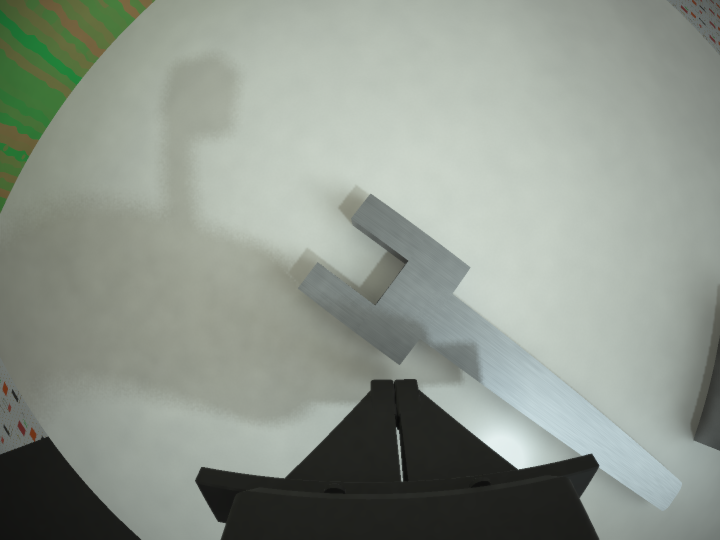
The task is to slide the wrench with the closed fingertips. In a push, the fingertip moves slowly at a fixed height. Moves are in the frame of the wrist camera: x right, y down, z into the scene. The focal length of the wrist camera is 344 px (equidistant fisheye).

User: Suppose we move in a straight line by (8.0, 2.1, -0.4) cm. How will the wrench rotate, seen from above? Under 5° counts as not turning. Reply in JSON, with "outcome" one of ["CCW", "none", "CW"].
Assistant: {"outcome": "none"}
